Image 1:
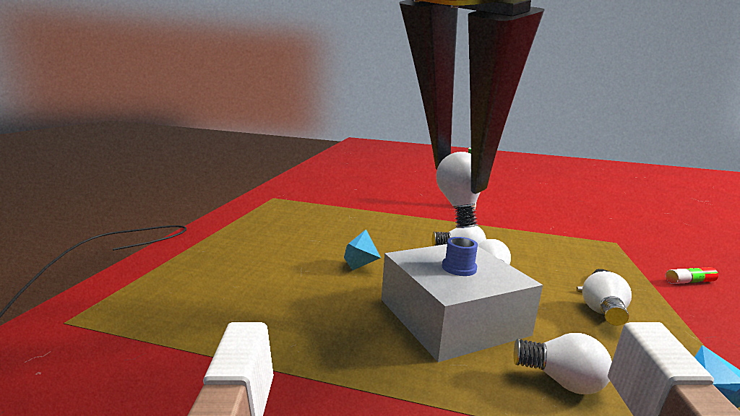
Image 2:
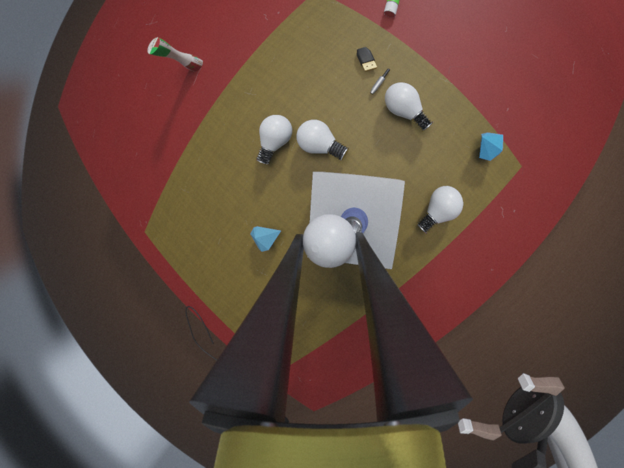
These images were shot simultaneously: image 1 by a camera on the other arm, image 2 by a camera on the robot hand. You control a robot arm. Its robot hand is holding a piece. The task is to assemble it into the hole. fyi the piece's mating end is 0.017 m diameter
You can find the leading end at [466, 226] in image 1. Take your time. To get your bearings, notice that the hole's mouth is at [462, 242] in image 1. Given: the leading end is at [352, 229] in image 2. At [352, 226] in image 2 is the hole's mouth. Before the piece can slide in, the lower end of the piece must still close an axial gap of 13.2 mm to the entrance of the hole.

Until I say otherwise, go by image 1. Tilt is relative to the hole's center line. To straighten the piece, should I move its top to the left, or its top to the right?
Top to the right

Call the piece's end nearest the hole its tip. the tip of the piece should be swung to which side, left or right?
left

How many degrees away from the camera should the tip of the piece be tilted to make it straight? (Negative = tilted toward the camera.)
14°

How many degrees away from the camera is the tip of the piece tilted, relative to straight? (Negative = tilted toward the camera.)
-14°
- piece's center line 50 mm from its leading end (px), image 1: [458, 160]
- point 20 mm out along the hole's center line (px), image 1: [465, 217]
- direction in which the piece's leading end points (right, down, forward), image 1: [0.13, 0.99, 0.01]
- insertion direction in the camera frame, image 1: [-0.06, 0.95, 0.31]
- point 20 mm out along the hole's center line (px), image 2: [350, 231]
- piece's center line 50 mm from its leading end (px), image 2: [320, 245]
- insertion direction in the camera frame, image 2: [0.24, -0.25, 0.94]
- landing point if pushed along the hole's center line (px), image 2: [354, 225]
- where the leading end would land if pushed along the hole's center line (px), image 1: [464, 243]
